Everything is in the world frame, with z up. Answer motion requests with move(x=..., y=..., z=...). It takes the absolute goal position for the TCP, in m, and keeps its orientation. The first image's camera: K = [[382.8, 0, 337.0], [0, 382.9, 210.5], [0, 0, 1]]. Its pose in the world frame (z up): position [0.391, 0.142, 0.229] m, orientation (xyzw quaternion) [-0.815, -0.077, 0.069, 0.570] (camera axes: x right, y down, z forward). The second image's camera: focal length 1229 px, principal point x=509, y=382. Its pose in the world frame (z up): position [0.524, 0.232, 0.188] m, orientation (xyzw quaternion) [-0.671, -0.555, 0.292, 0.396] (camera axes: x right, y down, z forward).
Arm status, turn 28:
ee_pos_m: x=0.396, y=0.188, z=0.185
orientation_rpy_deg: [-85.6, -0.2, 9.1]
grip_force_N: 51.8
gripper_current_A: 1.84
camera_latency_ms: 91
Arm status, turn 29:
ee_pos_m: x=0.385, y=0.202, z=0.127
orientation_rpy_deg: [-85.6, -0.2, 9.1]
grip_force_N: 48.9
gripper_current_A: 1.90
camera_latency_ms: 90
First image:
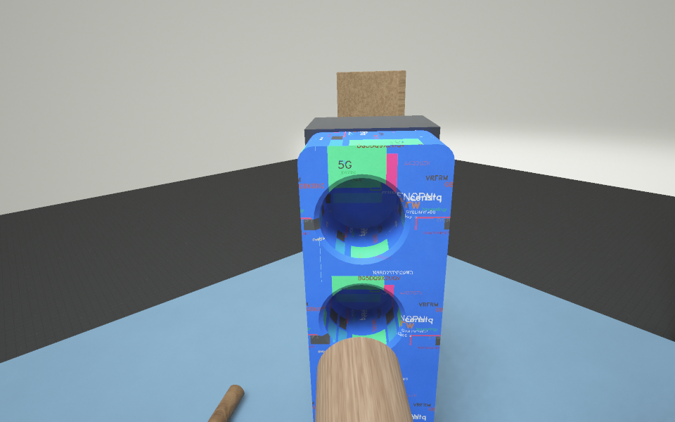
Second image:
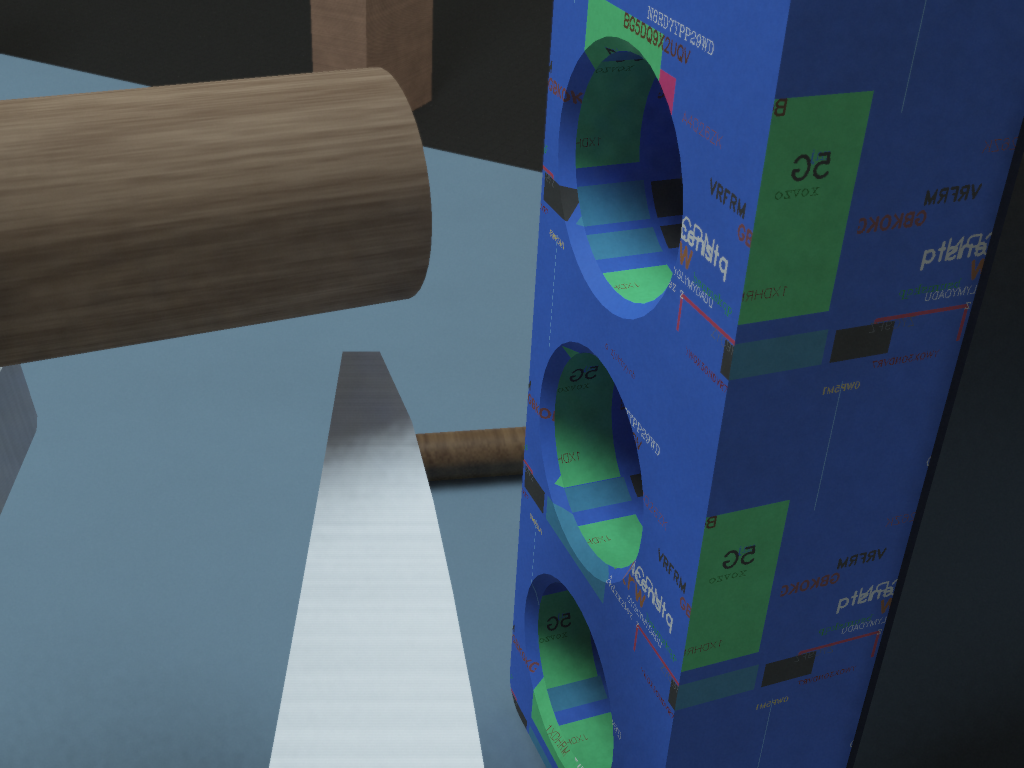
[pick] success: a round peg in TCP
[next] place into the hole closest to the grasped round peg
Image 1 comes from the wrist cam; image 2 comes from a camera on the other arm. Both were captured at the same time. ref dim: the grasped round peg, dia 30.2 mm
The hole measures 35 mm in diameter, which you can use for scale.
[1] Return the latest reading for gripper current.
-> 1.90 A

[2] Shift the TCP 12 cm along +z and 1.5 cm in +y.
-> move(x=0.385, y=0.217, z=0.247)

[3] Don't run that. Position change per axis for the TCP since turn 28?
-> x=-0.011, y=0.014, z=-0.058
